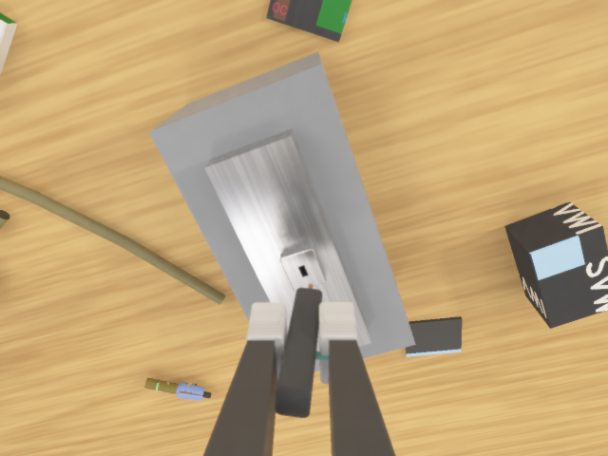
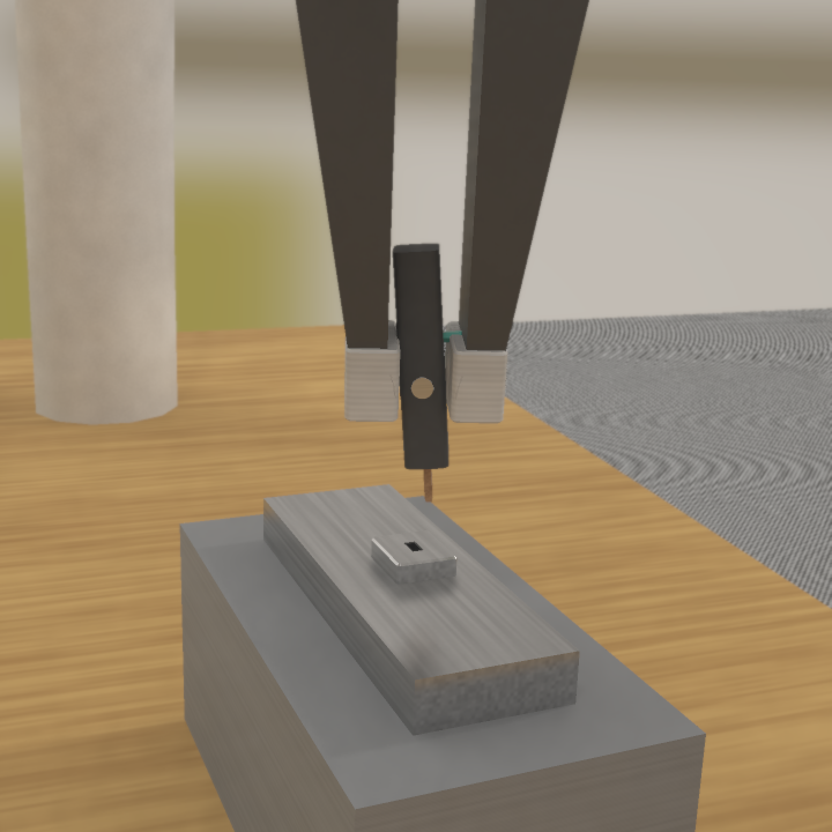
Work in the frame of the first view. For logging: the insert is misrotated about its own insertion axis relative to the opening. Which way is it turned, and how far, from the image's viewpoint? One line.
clockwise 24 degrees

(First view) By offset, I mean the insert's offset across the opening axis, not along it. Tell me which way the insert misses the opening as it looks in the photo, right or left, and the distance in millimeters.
Right, 2.7 millimeters

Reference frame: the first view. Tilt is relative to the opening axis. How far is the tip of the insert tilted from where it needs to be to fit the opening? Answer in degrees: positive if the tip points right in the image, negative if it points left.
+5°

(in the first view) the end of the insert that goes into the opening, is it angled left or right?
right
